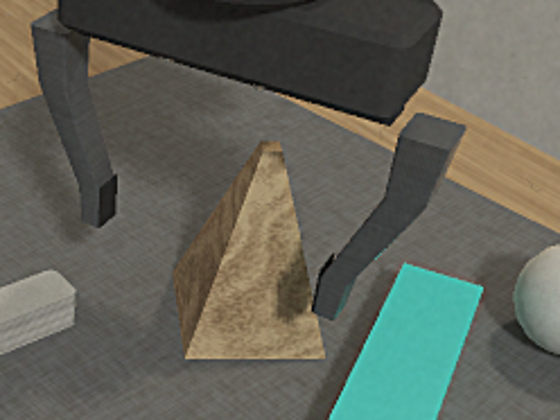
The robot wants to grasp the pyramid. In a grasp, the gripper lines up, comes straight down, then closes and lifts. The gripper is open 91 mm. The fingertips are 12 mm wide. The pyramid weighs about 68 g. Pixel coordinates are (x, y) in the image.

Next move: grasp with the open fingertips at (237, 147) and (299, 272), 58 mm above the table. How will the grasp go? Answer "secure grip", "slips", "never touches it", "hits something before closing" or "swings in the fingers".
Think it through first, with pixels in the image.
Way in: clear.
The fingers overlap it by 27 mm from their tips.
Width at the pads: 24 mm
Once gripped, the pads press on it about 20° from head-on.
Weight: about 68 g
Center of mass: (251, 270), 2 mm horizontally from the middle of where it's gripped
The pads can hold that.
Answer: secure grip
